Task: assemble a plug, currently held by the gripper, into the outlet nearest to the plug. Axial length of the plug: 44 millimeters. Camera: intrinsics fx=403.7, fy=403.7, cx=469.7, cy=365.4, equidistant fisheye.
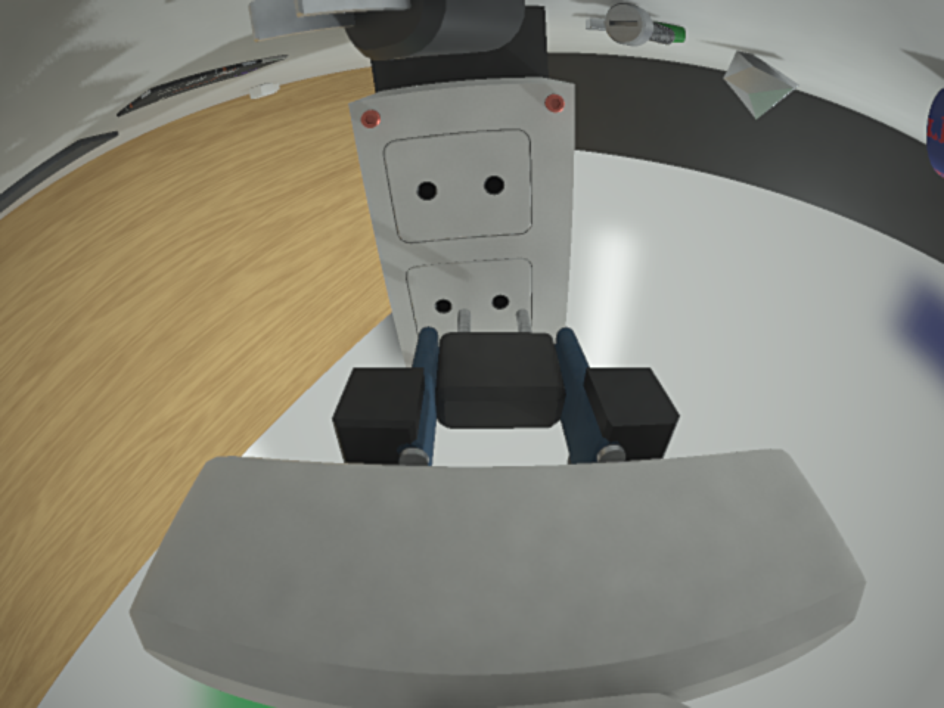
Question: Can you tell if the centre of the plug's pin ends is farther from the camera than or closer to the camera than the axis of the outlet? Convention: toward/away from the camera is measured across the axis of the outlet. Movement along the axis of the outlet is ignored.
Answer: farther
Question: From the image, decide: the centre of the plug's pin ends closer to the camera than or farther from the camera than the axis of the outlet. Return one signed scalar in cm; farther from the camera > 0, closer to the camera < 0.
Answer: 0.2
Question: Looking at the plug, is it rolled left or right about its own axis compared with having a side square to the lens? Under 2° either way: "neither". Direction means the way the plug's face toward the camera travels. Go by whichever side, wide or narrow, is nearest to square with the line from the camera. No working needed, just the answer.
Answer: right
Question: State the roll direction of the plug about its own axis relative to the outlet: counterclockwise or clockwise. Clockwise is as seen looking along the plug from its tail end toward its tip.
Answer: clockwise
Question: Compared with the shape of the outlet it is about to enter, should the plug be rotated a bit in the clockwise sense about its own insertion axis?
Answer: No
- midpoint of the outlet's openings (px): (471, 304)
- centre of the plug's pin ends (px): (493, 313)
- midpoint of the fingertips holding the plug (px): (496, 358)
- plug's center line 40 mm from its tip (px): (499, 404)
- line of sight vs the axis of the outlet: 34°
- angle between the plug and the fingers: 10°
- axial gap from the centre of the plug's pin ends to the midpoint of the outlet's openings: 0.3 cm
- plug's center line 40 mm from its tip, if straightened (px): (502, 404)
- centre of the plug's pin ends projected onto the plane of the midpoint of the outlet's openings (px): (492, 307)
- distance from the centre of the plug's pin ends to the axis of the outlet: 0.7 cm
